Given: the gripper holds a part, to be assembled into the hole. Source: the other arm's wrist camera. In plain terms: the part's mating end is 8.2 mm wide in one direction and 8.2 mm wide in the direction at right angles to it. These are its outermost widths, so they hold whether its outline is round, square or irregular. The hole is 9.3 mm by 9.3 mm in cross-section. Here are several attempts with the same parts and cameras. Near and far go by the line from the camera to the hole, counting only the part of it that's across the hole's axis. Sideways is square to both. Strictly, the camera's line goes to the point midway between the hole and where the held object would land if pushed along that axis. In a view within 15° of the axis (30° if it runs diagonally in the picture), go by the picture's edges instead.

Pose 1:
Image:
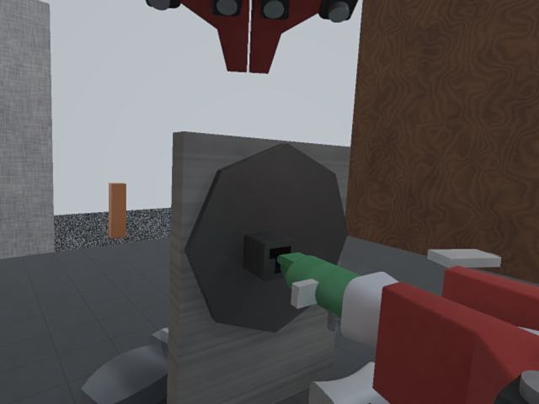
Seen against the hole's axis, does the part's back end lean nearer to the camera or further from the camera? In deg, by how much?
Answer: 0.0°
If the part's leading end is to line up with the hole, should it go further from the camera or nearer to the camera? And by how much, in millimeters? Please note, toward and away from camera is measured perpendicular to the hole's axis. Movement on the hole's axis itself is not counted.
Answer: Nearer, 0.2 mm
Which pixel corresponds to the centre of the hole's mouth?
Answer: x=279, y=260
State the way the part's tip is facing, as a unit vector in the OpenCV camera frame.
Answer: [-0.55, -0.12, 0.83]

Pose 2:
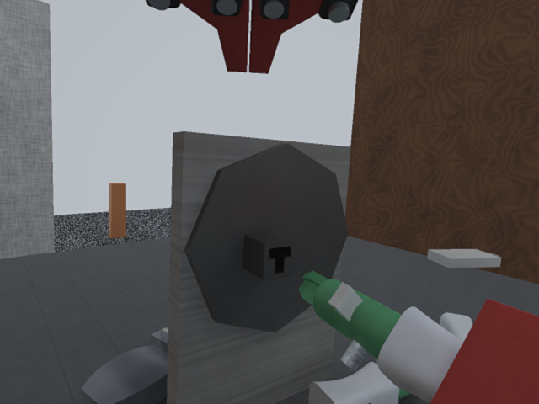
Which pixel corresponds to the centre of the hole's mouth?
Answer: x=279, y=260
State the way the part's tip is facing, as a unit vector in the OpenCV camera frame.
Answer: [-0.53, -0.17, 0.83]

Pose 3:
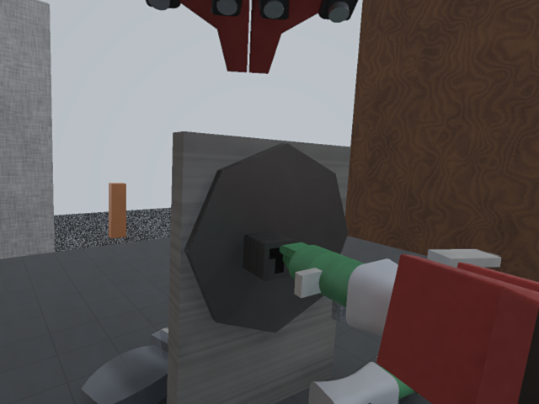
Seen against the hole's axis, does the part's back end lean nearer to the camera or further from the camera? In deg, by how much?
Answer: 0.0°
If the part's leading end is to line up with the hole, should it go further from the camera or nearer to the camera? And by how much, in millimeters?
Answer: Further, 1.9 mm
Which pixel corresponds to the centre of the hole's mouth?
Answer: x=279, y=260
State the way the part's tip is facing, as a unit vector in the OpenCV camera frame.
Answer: [-0.55, -0.12, 0.83]

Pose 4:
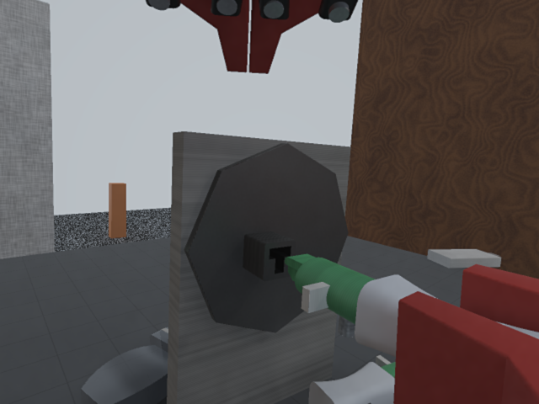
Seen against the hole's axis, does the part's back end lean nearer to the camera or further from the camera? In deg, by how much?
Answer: Further, 0.1°
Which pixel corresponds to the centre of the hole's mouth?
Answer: x=279, y=260
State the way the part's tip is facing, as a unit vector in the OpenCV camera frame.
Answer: [-0.55, -0.12, 0.83]

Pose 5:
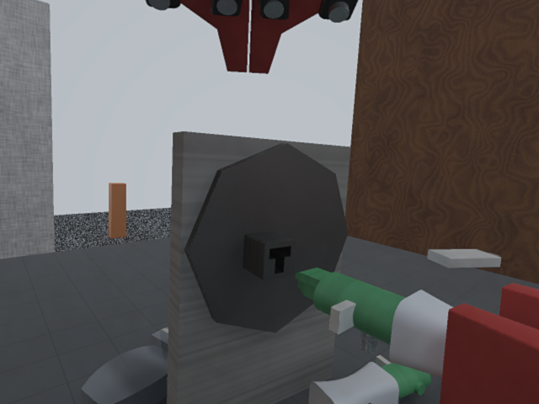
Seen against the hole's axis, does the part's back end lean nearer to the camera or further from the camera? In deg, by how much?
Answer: Further, 7.6°
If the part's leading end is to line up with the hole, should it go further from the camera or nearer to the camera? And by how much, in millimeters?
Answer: Nearer, 2.7 mm
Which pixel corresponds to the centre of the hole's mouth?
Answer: x=279, y=260
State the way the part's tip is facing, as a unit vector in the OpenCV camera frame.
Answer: [-0.66, -0.12, 0.74]

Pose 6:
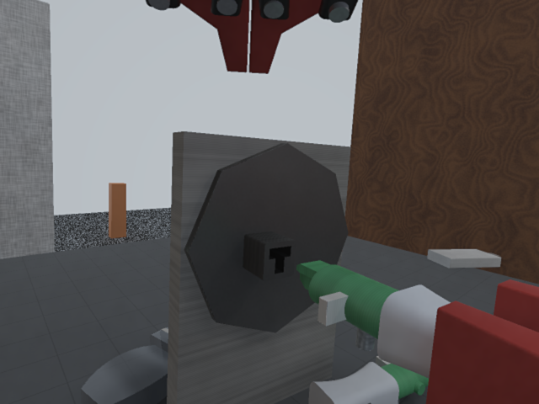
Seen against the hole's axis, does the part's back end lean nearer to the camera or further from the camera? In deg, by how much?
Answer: 0.0°
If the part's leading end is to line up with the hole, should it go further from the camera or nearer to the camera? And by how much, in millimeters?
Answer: 0.0 mm
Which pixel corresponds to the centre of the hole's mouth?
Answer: x=279, y=260
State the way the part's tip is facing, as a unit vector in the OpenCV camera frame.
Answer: [-0.55, -0.12, 0.83]

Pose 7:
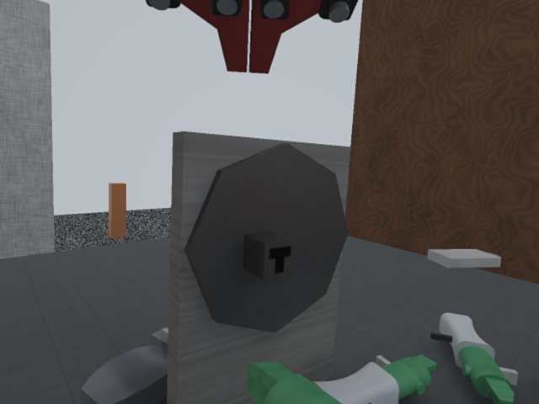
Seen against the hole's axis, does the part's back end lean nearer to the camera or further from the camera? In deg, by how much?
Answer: Further, 7.3°
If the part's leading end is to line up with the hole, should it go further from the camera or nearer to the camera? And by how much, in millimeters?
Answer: Further, 8.4 mm
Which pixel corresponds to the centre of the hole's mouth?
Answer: x=279, y=260
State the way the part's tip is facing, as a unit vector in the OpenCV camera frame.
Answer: [-0.67, -0.12, 0.73]

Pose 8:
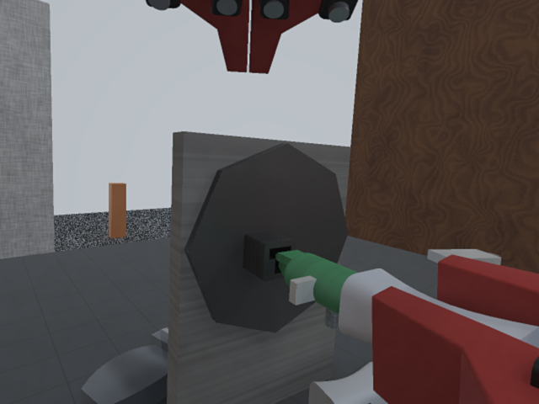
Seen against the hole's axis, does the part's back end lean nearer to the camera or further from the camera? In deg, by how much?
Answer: Further, 0.1°
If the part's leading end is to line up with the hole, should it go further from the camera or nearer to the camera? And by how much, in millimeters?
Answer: Further, 0.2 mm
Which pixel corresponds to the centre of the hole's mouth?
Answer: x=279, y=260
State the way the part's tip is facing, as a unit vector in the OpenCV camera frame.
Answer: [-0.55, -0.12, 0.83]
